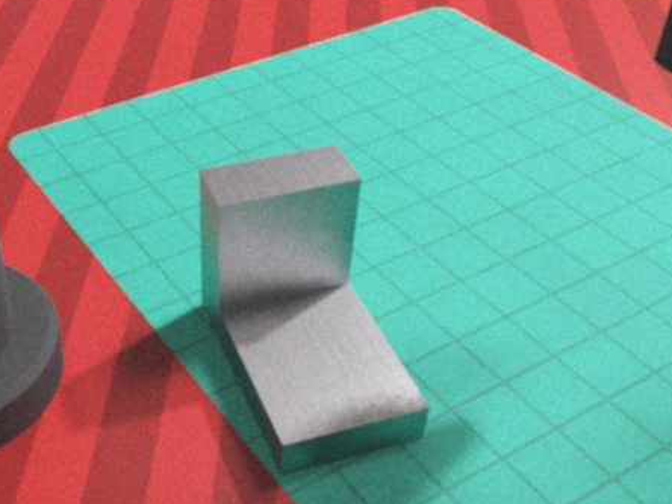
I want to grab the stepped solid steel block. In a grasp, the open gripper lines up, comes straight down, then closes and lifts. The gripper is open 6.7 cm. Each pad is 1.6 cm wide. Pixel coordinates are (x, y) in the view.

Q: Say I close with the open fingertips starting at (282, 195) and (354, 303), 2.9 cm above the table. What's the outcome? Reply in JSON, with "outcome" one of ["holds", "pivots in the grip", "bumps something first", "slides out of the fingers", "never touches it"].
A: {"outcome": "holds"}
